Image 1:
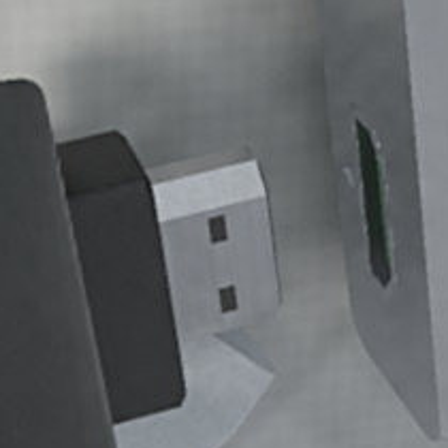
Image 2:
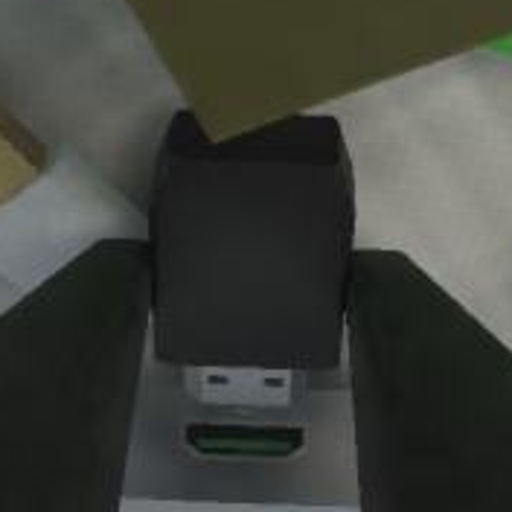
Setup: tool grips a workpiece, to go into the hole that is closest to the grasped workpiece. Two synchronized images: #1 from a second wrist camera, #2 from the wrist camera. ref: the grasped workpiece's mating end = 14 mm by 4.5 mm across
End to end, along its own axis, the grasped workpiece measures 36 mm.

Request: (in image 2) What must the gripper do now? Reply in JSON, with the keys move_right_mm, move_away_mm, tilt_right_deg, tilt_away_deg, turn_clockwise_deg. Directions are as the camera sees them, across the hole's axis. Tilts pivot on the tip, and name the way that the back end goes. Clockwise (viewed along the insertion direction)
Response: {"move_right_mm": 0.0, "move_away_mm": 0.0, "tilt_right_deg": 0, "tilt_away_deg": 0, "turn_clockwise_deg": 0}

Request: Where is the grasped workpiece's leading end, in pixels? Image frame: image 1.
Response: (267, 236)

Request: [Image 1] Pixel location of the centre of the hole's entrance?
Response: (375, 208)

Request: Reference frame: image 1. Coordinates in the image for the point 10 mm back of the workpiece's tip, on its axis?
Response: (143, 268)

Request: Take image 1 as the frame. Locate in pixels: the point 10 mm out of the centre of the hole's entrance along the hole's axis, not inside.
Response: (253, 239)

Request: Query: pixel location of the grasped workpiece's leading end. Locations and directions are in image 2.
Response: (246, 391)

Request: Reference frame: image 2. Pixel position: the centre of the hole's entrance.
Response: (244, 440)

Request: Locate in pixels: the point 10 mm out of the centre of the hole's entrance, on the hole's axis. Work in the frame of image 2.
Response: (246, 385)

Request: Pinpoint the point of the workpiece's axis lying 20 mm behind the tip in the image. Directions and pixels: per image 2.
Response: (250, 263)

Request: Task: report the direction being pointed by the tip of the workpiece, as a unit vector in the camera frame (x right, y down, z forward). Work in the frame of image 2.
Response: [-0.06, 0.76, 0.65]

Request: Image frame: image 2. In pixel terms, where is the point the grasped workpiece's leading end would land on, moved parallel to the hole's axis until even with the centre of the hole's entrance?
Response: (244, 440)

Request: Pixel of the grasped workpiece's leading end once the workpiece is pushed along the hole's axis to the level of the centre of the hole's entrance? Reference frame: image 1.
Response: (375, 209)
